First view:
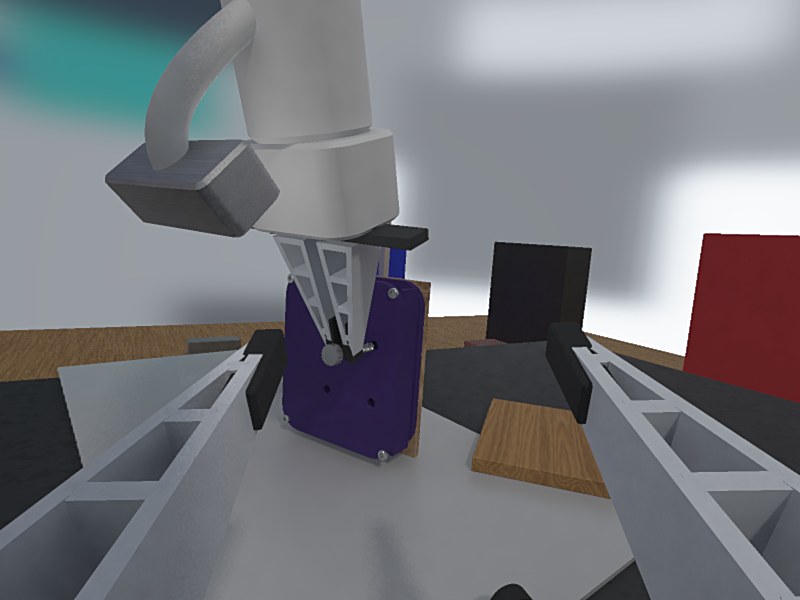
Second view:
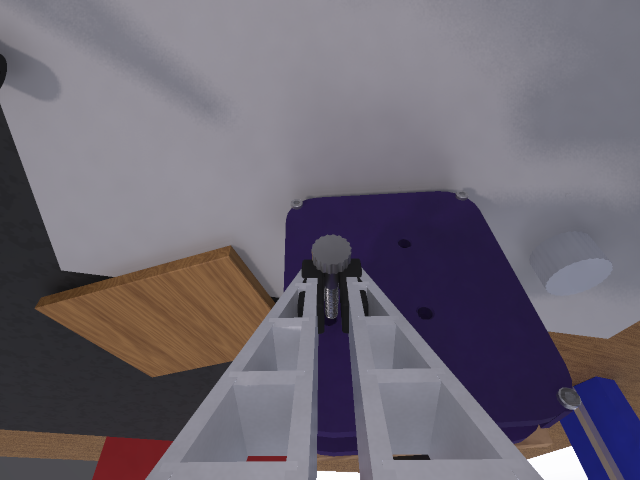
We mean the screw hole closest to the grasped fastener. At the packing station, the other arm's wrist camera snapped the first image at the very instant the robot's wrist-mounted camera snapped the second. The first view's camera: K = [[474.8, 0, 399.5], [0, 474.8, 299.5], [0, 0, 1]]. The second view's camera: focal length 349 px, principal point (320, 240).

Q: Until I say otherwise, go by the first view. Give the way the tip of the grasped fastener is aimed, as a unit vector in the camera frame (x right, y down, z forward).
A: [0.55, -0.03, 0.83]
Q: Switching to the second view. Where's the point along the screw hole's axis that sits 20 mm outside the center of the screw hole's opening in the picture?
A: (328, 286)
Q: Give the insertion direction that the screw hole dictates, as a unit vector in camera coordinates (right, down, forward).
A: [0.03, 0.69, 0.72]
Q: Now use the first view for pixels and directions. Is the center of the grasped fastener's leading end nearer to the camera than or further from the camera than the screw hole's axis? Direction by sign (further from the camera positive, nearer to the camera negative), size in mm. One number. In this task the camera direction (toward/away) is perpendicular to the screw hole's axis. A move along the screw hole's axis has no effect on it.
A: 1
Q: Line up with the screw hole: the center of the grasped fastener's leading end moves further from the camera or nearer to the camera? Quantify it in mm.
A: nearer, 1 mm
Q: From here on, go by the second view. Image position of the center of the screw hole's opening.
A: (329, 317)
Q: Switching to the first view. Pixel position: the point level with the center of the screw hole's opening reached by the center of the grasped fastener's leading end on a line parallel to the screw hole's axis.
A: (372, 346)
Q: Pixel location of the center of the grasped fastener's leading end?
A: (370, 347)
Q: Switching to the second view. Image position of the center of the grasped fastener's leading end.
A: (331, 313)
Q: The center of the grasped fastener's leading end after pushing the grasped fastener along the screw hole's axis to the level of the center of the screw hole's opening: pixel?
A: (331, 315)
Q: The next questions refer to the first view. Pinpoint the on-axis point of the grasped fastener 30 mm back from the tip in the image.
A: (338, 353)
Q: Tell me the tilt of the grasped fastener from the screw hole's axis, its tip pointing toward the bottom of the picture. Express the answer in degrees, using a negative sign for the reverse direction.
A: 2
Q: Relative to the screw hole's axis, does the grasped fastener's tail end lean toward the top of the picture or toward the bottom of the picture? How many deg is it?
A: up, 2°
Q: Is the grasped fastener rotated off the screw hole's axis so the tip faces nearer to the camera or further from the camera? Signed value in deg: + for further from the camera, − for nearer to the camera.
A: 1
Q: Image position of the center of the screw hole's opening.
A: (374, 345)
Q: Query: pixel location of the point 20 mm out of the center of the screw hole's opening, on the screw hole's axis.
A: (353, 351)
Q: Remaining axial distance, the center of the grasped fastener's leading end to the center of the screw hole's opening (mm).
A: 2 mm
